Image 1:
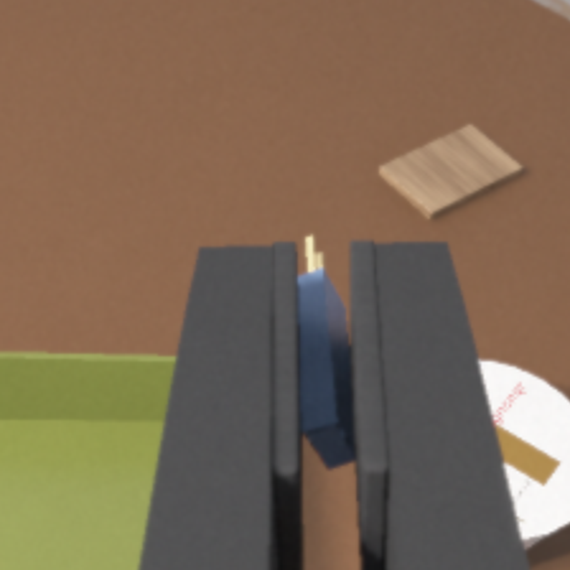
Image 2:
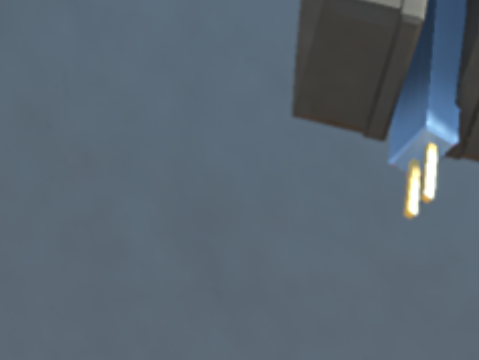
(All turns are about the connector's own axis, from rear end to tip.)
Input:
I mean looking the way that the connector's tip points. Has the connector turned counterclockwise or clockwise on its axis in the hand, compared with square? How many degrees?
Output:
22.4 deg counterclockwise

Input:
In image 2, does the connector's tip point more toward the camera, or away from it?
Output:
Toward

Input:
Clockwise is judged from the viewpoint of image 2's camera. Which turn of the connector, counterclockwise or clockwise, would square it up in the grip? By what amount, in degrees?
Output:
22.4 deg counterclockwise

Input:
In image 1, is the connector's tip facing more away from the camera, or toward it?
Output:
Away

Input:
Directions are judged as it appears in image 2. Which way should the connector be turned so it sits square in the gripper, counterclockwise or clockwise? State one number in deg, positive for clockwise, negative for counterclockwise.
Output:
-22.4

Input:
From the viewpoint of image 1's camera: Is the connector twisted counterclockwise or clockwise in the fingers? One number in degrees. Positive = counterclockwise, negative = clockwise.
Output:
22.4
